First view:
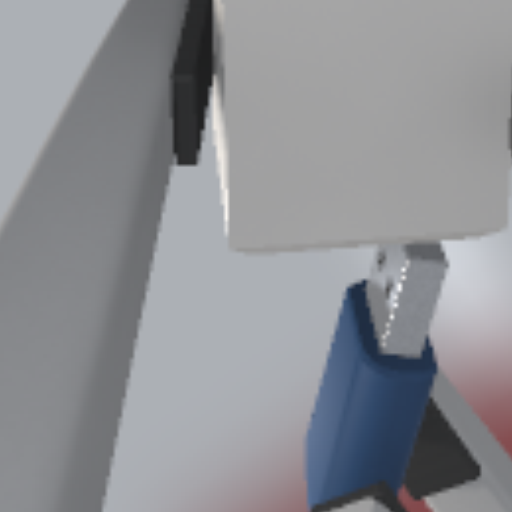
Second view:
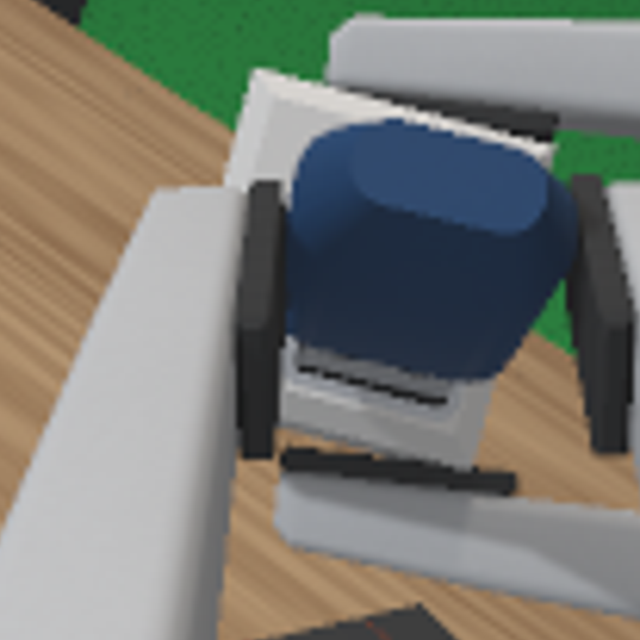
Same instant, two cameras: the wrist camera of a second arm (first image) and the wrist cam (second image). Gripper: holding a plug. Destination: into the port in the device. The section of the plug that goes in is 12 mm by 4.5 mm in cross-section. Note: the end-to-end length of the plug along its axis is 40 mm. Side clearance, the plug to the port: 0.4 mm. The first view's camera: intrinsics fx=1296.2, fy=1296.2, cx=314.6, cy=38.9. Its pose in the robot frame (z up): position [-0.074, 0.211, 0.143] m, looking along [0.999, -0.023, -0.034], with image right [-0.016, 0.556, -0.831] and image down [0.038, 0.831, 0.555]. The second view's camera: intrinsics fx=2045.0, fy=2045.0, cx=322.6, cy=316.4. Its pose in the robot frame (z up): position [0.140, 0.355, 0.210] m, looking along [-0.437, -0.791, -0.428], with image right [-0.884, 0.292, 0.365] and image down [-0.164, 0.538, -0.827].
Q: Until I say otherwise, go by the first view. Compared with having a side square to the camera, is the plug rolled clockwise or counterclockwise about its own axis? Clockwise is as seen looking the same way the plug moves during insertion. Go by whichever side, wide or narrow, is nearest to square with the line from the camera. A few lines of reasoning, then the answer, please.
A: Across its tip, its midline runs from (398, 227) to (438, 233)
Square to the camera, that would run from (398, 224) to (438, 237)
So it's rolled about 18° clockwise
Final answer: clockwise

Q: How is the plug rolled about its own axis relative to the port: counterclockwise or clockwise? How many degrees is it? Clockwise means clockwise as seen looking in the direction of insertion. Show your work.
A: Across its tip, its midline runs from (398, 227) to (438, 233)
Matched to the port, that would run from (398, 228) to (438, 233)
So it's rolled about 2° counterclockwise
Final answer: counterclockwise, 2 degrees

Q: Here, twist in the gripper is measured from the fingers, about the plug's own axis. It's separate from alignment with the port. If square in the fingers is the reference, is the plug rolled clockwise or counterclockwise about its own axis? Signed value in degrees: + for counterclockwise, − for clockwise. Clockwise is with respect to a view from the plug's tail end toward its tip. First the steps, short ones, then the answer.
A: Across its tip, its midline runs from (398, 227) to (438, 233)
Square in the fingers, that would run from (398, 225) to (439, 236)
So it's rolled about 13° clockwise
Final answer: -13

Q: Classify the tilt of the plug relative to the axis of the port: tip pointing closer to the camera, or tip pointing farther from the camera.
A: farther
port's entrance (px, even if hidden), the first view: (419, 202)
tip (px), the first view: (418, 230)
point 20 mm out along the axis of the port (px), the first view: (414, 356)
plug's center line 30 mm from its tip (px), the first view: (353, 453)
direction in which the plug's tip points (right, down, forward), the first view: [0.22, -0.91, -0.35]
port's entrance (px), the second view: (376, 358)
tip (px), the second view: (378, 355)
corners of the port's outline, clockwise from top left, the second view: (308, 307), (460, 347), (444, 409), (291, 369)
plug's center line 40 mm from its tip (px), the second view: (449, 176)
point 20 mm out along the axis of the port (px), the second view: (386, 342)
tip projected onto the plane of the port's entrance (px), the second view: (376, 358)
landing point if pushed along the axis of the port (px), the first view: (419, 202)
